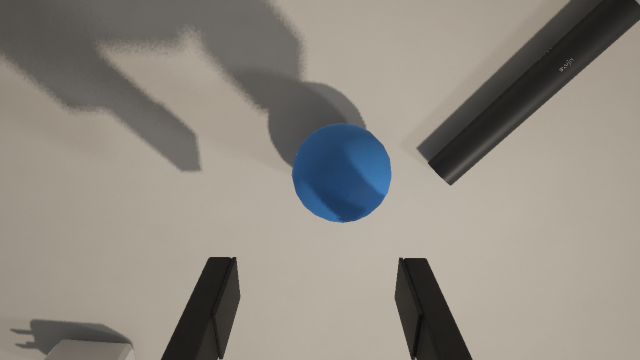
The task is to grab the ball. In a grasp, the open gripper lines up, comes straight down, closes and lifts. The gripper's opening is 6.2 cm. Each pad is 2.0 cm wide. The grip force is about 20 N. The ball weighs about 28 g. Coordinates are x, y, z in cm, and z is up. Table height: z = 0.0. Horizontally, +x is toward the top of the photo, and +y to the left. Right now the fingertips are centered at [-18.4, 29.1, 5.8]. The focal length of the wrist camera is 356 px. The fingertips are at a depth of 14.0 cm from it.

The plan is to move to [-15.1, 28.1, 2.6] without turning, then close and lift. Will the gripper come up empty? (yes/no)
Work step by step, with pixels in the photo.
Open fingertips: [270, 170] and [412, 171]
Their height above the table: 2.6 cm
Way in: clear.
The fingers overlap it by 1.8 cm from their tips.
Width at the pads: 4.2 cm
Once gripped, the pads press on it about 10° from head-on.
Weight: about 28 g
Center of mass: [341, 173], 0.3 cm horizontally from the middle of where it's gripped
The pads can hold that.
Answer: no

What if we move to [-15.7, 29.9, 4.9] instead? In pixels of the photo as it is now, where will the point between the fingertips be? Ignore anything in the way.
[296, 206]

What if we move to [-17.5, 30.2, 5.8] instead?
[288, 258]

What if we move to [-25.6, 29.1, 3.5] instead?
[318, 357]

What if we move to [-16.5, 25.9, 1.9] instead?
[385, 190]
